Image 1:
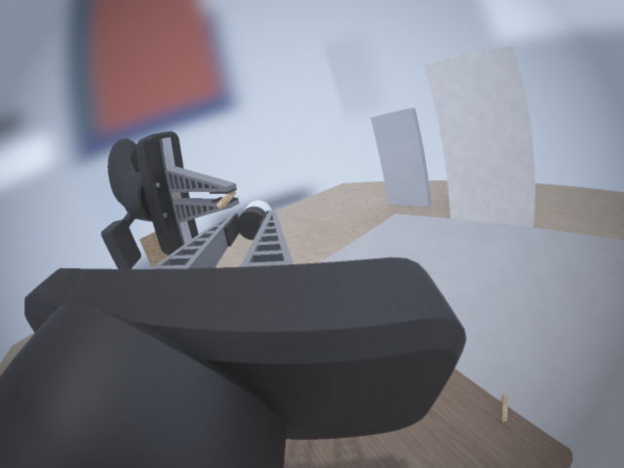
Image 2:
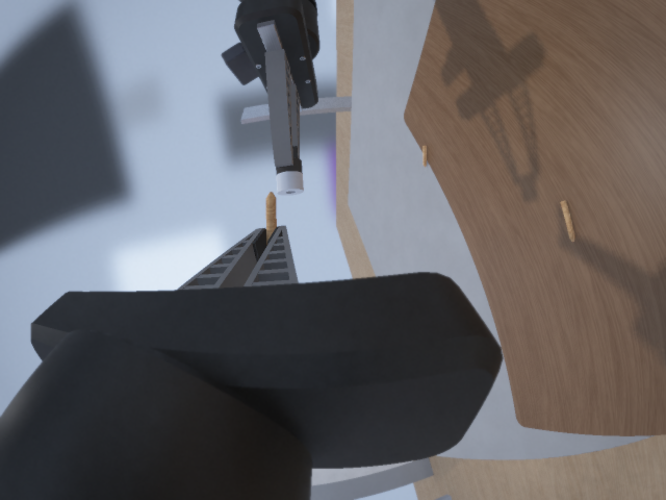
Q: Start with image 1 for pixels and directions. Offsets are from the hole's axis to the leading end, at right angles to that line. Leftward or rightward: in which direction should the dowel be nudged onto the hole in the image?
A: Rightward
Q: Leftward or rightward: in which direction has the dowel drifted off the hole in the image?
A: Leftward
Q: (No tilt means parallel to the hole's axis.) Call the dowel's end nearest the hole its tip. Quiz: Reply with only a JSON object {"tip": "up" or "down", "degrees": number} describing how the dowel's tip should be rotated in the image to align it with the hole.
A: {"tip": "up", "degrees": 3}
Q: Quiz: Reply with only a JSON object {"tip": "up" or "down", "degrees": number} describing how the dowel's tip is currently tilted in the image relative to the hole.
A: {"tip": "down", "degrees": 3}
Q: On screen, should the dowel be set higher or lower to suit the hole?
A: lower
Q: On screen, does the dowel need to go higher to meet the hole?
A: No
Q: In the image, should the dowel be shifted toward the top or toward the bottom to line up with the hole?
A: Toward the bottom
